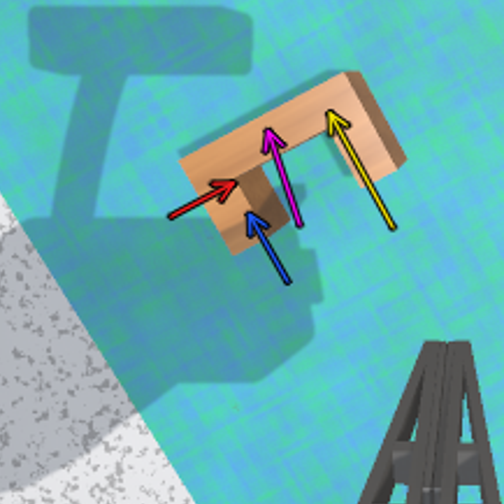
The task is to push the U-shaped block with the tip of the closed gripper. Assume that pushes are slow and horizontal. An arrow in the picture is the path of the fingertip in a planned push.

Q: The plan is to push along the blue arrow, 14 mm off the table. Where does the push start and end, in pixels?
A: From (287, 282) to (249, 214)

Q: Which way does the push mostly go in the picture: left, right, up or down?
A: up

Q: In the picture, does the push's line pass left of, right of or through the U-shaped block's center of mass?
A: Left of it

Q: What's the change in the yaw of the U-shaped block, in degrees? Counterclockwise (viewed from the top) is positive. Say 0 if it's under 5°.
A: -13
